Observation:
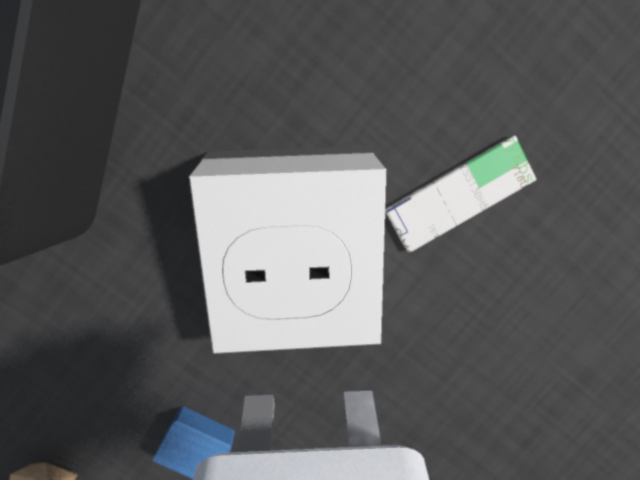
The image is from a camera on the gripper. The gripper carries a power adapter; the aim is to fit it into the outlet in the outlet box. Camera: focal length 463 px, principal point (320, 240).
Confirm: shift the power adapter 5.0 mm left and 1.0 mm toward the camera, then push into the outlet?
Not yet. Tilt the power adapter's back end 7 deg toward the camera, pivoting on its leading end. Then make that move, and guide it straight in.
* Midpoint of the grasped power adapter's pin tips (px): (308, 397)
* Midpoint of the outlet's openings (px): (287, 274)
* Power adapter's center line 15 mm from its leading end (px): (310, 457)
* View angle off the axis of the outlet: 27 deg
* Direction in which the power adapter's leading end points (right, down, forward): [-0.04, -0.49, 0.87]
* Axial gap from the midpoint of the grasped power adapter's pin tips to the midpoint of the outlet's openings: 60.4 mm
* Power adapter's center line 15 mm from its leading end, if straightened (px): (311, 451)
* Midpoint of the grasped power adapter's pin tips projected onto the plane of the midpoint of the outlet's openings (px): (302, 276)
